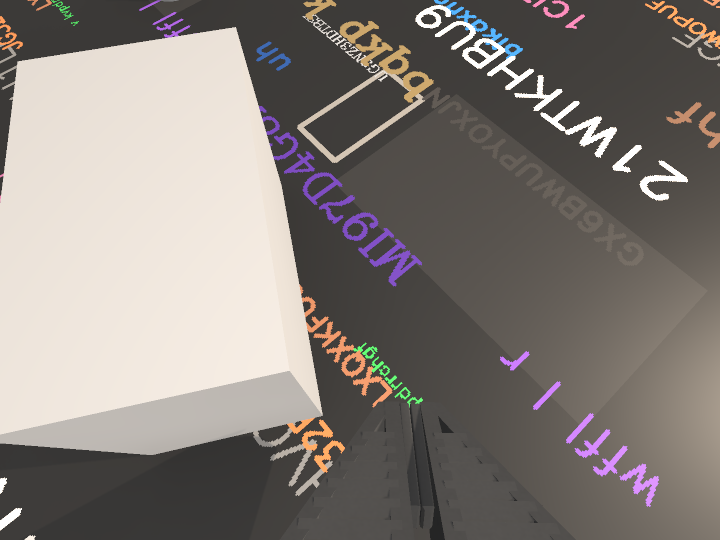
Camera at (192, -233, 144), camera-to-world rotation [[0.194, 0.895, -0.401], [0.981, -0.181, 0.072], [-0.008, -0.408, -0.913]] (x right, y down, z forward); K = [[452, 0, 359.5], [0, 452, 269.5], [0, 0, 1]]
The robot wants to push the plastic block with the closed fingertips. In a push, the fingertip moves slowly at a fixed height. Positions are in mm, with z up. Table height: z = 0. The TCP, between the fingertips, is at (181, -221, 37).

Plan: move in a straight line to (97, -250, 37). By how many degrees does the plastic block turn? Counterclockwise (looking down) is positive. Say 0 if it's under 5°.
30

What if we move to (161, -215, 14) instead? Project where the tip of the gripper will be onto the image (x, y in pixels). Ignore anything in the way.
(405, 348)

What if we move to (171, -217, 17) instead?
(407, 378)

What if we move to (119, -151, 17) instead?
(562, 186)
